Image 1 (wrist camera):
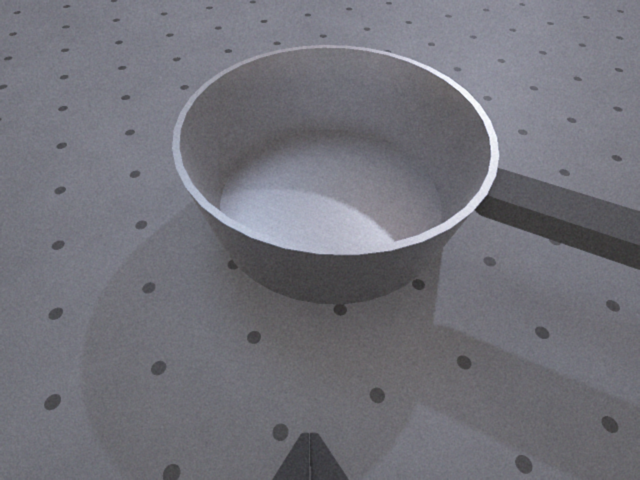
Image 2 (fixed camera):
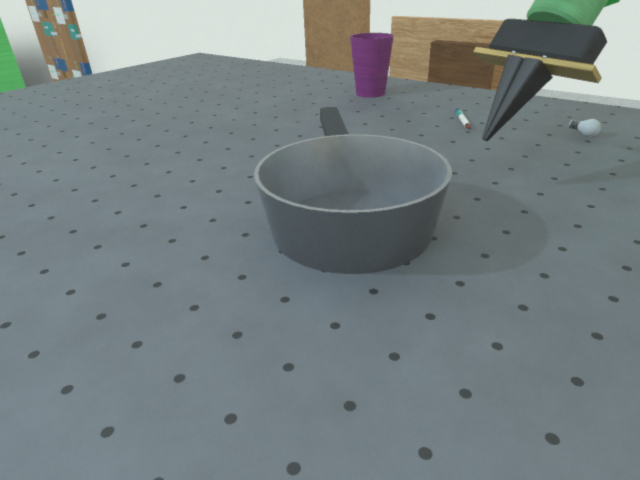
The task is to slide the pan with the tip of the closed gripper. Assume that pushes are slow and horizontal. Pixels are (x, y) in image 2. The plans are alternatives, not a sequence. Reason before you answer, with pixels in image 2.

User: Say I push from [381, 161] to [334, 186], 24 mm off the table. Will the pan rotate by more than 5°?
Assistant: Center of mass: [350, 203]
Looking along the push, its line passes 33 mm right of the center of mass.
Pushing on the right turns it counterclockwise.
Answer: Yes

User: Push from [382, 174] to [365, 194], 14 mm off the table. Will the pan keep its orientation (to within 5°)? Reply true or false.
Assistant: Center of mass: [350, 203]
Looking along the push, its line passes 1 mm left of the center of mass.
That leaves almost no lever to turn it.
Answer: true

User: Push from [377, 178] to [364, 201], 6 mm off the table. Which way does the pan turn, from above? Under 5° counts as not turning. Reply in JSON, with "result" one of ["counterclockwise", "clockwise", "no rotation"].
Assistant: Center of mass: [350, 203]
Looking along the push, its line passes 3 mm left of the center of mass.
That leaves almost no lever to turn it.
Answer: {"result": "no rotation"}
